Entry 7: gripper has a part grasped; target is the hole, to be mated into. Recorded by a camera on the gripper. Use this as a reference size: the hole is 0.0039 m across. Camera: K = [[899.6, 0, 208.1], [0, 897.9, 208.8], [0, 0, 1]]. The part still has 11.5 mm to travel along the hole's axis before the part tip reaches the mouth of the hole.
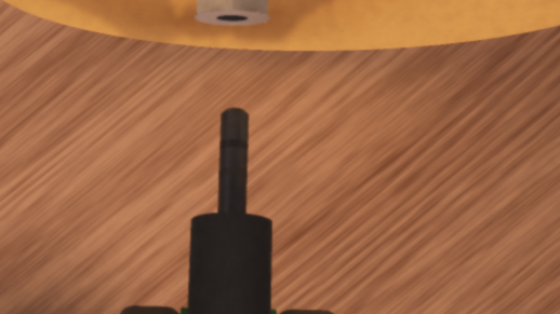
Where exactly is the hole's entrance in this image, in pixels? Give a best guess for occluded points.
(232, 17)
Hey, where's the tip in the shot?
(234, 110)
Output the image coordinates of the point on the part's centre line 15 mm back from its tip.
(231, 229)
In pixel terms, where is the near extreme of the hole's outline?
(232, 14)
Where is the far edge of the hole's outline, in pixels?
(232, 21)
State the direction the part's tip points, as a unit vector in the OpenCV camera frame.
[0.03, -0.97, 0.23]
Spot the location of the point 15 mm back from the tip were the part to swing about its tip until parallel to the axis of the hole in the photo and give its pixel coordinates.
(232, 232)
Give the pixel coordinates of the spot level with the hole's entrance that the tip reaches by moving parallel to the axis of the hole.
(236, 17)
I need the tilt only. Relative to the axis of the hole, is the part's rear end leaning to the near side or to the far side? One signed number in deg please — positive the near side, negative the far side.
14.0
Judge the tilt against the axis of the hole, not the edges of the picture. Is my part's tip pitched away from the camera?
Yes.
